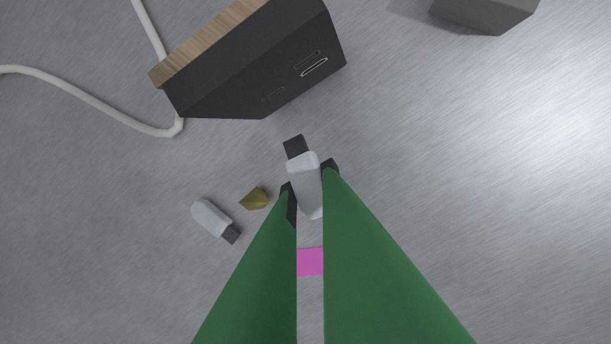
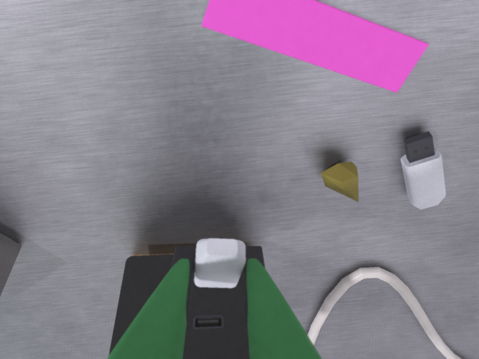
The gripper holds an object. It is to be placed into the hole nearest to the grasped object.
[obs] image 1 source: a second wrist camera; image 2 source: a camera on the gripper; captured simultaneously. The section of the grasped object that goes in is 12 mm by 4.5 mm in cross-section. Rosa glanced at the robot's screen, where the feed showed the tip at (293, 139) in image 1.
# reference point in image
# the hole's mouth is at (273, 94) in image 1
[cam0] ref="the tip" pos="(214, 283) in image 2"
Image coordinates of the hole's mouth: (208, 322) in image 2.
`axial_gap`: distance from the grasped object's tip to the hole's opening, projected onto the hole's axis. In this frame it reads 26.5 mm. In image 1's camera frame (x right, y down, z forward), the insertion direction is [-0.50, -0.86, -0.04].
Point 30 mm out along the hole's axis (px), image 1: (300, 141)
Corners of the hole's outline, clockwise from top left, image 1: (262, 99), (280, 87), (283, 88), (265, 100)
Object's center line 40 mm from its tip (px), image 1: (317, 205)
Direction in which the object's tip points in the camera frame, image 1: [-0.33, -0.90, 0.29]
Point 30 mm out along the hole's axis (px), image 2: (206, 282)
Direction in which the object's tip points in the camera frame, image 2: [-0.11, 0.49, 0.87]
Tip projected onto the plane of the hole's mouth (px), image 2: (215, 318)
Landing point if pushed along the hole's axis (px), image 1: (269, 97)
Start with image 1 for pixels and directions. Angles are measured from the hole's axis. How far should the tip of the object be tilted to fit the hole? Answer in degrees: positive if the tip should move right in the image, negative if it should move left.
-9°
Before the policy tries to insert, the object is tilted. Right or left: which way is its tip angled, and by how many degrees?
Right, 9 degrees
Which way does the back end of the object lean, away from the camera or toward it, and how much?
Toward the camera, 20 degrees.
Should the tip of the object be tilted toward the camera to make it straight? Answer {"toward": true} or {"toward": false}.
{"toward": true}
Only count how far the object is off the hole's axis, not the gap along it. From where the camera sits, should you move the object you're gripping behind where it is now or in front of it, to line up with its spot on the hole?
In front
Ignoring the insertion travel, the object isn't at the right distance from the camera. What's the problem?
It's too far from the camera.
